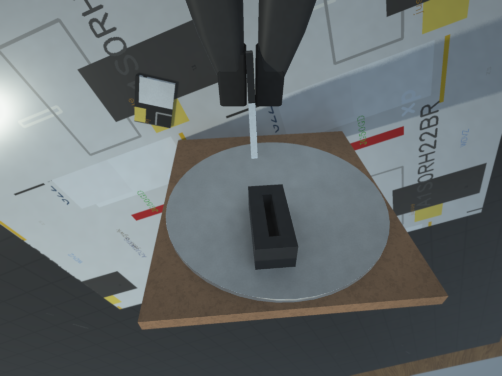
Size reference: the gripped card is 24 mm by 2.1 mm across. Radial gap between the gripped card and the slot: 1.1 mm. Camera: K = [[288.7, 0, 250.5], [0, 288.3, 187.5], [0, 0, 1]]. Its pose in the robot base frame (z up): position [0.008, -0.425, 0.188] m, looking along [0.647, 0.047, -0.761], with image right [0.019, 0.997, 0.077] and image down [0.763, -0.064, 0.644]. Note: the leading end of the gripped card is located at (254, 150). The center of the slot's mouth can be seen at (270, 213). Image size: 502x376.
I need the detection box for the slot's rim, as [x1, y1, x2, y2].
[262, 193, 279, 235]
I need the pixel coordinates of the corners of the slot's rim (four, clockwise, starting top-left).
(262, 194), (271, 193), (279, 235), (269, 235)
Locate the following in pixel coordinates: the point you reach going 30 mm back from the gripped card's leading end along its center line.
(250, 61)
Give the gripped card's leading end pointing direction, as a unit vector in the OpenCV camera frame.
[0.05, 0.94, 0.34]
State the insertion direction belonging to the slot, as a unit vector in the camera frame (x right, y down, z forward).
[0.02, 0.76, 0.65]
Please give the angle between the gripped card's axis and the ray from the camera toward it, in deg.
77°
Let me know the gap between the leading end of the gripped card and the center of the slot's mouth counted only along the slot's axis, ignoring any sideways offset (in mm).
35.0 mm
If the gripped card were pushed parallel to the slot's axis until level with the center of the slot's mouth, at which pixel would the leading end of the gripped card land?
(255, 217)
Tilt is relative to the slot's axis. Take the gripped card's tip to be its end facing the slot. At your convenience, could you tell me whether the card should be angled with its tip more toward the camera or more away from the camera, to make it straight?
Away
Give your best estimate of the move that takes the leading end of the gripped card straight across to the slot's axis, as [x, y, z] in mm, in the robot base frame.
[0.0, 6.9, -2.0]
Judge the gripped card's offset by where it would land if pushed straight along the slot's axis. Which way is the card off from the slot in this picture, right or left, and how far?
Left, 6.6 mm
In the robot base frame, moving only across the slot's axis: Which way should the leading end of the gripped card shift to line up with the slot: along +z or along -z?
-z
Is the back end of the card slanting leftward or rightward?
It slants leftward.
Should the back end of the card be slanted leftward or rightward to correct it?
It should be slanted rightward.
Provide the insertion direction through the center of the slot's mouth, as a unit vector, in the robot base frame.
[1.00, 0.00, 0.00]
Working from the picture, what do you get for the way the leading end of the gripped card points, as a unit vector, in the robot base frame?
[0.94, 0.01, 0.35]
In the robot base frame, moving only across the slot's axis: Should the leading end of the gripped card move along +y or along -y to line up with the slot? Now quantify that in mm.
+y, 6.9 mm
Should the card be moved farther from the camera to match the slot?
Yes
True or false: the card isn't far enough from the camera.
True
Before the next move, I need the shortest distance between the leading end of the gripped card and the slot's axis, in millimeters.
7.2 mm
